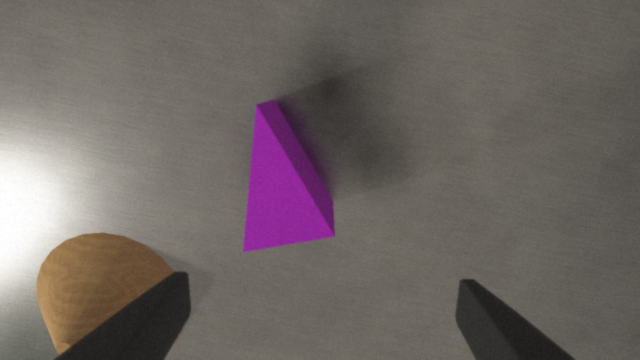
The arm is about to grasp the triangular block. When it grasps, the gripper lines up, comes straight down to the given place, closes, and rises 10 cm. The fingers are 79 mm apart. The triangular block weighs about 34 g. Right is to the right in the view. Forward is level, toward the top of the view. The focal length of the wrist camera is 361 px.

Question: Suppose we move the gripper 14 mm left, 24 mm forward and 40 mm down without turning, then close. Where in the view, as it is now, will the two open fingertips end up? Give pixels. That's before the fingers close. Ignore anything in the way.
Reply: (185, 179) and (389, 183)

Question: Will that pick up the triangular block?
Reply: Yes

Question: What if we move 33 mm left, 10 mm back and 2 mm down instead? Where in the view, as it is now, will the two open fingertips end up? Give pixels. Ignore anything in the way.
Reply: (90, 313) and (343, 320)
